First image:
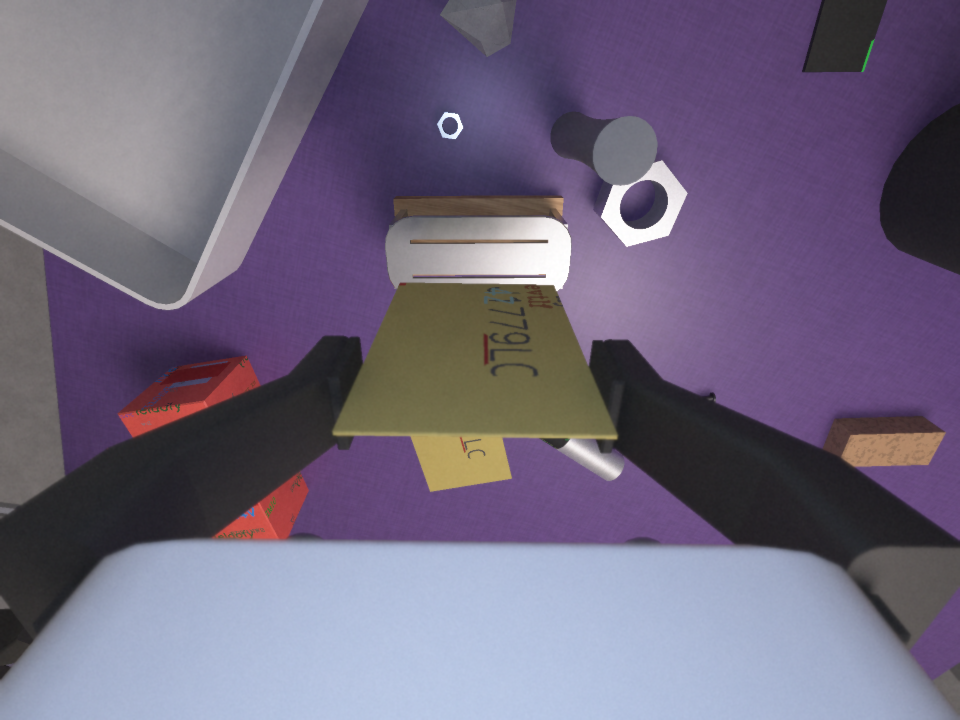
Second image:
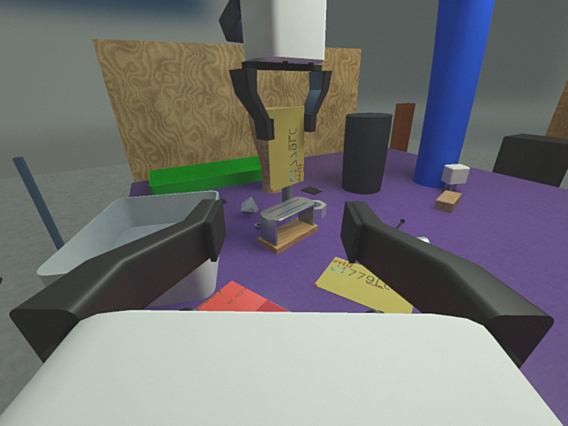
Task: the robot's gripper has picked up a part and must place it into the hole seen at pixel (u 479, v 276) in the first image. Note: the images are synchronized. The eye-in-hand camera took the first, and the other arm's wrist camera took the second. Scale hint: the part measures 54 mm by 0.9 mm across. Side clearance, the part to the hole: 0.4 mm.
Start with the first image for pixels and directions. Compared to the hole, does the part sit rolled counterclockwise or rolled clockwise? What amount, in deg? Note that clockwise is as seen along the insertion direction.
clockwise, 1.0°

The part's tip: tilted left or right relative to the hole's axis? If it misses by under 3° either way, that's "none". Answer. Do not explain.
none

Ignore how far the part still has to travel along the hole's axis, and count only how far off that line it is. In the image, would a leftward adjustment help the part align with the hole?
No

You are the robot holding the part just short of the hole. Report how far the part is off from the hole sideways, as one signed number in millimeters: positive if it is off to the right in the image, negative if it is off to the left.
-1 mm

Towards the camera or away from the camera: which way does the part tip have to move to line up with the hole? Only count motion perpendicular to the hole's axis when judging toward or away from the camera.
away

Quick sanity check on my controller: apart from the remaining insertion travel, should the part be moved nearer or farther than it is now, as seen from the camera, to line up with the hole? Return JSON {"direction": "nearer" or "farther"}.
{"direction": "farther"}
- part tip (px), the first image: (477, 284)
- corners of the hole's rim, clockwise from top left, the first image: (414, 274), (544, 274), (544, 278), (414, 278)
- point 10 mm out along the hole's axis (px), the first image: (479, 284)
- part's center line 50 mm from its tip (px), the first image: (476, 349)
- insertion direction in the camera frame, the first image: [0.00, -0.48, 0.88]
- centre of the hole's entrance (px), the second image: (292, 208)
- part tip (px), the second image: (288, 186)
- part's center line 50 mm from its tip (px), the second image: (287, 143)
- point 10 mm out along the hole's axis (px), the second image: (292, 201)
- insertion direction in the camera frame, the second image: [0.03, 0.90, 0.44]
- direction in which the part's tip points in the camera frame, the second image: [0.03, 0.90, 0.44]
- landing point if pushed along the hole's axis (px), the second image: (288, 207)
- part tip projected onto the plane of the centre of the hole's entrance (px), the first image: (477, 261)

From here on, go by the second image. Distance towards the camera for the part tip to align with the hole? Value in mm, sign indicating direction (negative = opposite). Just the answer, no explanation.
4

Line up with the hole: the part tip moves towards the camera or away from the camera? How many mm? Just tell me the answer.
towards, 4 mm
